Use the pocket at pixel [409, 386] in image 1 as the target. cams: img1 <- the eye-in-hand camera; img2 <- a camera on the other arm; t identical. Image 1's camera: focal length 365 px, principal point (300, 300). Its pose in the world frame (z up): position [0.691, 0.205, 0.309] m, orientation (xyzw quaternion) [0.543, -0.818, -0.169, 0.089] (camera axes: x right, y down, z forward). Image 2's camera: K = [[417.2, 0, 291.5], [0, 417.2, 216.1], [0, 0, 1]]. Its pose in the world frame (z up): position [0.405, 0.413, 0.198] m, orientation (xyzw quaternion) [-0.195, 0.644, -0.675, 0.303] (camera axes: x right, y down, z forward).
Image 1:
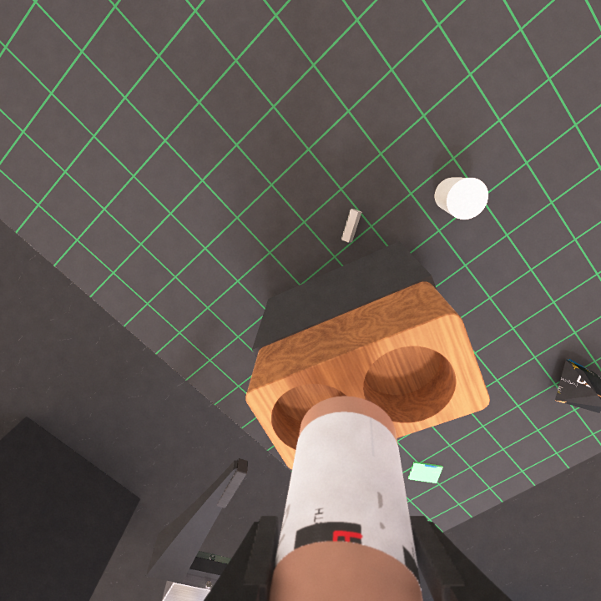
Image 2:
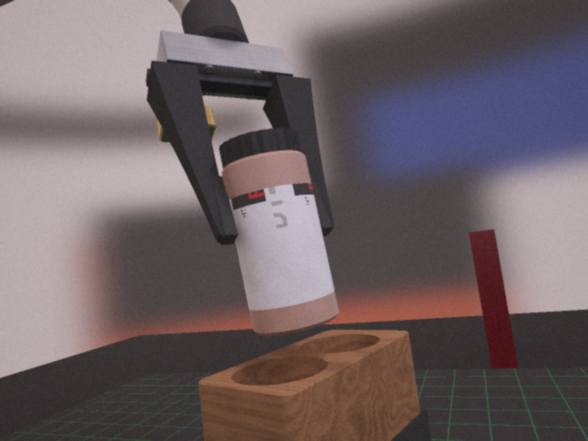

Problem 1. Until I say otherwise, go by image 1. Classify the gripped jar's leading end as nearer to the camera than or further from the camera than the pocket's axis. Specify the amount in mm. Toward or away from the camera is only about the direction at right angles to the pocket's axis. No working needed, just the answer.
6 mm further

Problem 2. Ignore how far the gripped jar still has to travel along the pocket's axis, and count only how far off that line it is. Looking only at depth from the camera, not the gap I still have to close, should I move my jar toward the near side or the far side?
Toward the near side.

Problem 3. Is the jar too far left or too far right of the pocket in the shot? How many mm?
Left, 37 mm

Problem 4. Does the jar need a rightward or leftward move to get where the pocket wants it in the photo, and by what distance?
Rightward, 37 mm

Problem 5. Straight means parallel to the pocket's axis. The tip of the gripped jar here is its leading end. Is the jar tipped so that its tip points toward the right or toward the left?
Its tip points toward the right.

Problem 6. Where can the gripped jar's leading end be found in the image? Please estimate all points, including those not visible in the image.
(347, 433)

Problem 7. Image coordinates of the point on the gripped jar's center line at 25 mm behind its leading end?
(346, 472)

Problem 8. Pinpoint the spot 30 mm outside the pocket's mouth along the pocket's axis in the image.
(424, 424)

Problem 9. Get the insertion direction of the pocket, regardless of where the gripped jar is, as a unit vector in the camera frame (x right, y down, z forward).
[0.04, -0.37, 0.93]

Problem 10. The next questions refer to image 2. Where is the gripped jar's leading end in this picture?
(296, 323)

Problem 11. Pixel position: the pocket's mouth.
(339, 342)

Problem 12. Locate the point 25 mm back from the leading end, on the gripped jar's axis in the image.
(287, 278)

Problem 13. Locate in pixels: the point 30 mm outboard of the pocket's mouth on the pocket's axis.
(332, 293)

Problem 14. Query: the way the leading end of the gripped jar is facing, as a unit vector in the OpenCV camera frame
[0.21, 0.98, -0.06]

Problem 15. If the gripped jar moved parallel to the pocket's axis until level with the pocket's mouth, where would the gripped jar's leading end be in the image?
(301, 359)

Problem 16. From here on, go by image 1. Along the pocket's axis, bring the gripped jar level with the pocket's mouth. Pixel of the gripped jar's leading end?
(344, 408)

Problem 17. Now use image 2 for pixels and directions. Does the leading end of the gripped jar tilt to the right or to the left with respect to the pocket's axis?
Right

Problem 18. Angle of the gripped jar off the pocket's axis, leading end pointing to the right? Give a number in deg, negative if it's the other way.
5
